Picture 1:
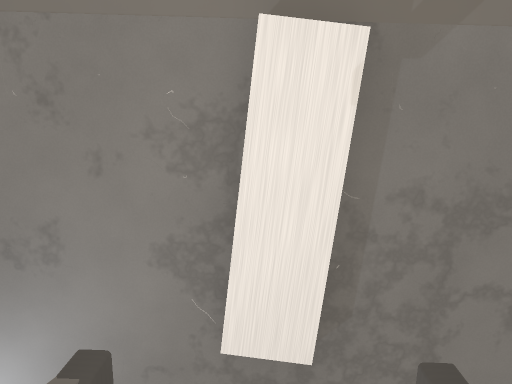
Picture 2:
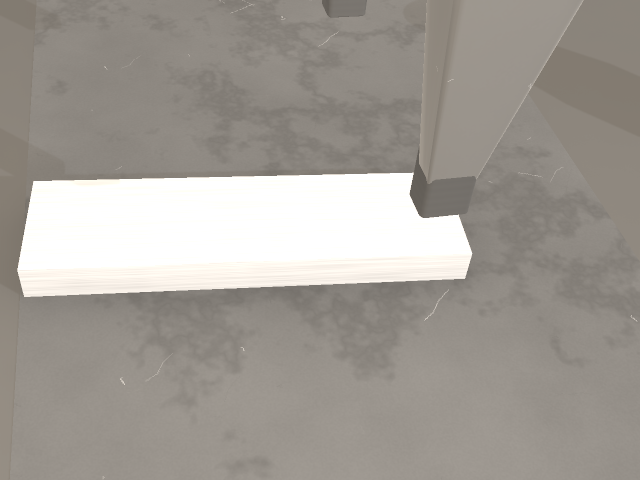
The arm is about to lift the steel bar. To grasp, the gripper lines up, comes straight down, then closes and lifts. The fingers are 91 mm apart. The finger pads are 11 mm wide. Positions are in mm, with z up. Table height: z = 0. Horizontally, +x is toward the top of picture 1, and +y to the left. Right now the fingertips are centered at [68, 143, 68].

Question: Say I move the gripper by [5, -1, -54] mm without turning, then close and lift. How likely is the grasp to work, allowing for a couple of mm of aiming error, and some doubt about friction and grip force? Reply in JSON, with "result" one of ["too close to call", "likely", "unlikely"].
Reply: {"result": "too close to call"}

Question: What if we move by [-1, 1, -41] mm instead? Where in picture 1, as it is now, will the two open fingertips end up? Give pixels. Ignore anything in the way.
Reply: [152, 304] and [371, 311]
